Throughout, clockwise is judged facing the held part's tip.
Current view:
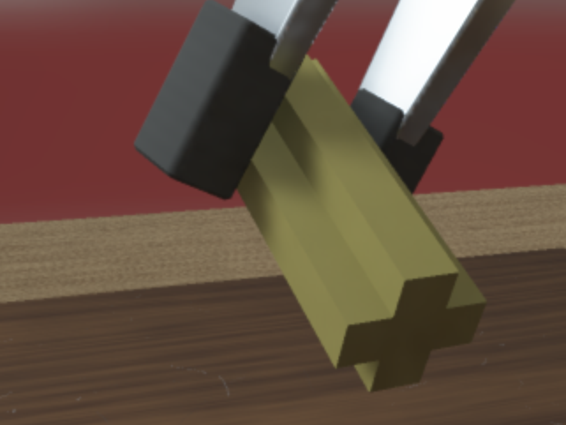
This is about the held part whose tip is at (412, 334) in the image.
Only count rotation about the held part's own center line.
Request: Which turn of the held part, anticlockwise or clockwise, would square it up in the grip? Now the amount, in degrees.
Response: Clockwise, 30°
